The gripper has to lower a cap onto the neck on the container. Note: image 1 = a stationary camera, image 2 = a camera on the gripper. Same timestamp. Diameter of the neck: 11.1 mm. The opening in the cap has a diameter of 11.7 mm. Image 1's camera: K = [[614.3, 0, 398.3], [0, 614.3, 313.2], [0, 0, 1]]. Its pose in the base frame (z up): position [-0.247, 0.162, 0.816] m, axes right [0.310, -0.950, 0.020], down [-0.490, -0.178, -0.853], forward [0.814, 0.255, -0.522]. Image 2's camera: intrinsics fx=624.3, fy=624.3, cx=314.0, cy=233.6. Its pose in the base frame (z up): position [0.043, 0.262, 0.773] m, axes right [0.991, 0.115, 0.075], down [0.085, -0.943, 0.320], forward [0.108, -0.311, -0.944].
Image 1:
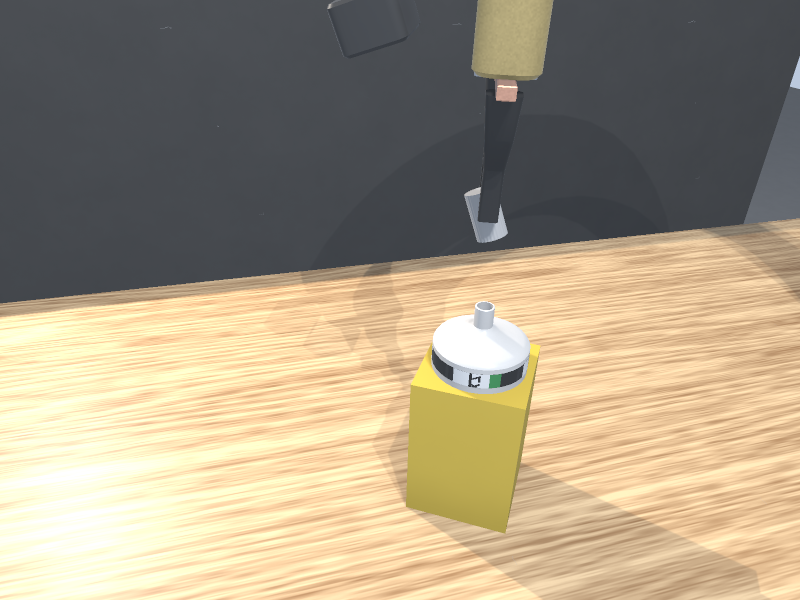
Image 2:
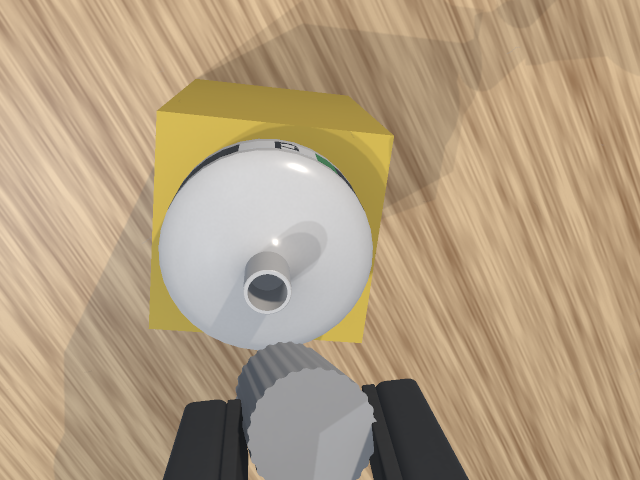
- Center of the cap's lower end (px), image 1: (492, 236)
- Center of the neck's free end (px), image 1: (485, 306)
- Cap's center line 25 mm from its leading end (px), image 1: (479, 191)
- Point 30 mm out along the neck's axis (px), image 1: (490, 257)
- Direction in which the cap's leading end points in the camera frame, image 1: [0.31, 0.89, 0.33]
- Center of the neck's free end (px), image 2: (267, 292)
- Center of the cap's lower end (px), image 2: (285, 391)
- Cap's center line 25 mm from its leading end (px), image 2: (312, 432)
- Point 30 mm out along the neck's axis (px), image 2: (268, 360)
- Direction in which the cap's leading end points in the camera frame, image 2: [-0.18, 0.04, 0.98]
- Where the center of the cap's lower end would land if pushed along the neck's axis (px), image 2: (279, 291)
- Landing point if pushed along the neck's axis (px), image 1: (485, 303)
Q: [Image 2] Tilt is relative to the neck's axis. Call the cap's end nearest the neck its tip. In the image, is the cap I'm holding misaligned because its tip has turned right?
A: No
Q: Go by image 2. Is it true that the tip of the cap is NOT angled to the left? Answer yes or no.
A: no
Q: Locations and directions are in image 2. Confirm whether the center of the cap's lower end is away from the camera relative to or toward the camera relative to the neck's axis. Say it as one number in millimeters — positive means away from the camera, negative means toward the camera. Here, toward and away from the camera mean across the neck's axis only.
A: -0.2
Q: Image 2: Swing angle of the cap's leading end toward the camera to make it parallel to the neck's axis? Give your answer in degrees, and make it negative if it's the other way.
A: 21
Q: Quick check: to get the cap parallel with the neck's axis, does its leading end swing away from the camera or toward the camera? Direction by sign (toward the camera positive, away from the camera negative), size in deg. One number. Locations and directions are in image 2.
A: 21
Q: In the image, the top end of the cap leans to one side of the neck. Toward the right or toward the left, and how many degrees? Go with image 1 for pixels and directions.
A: Toward the left, 21°
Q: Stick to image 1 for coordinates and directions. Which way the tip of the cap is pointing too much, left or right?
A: It points too much to the right.
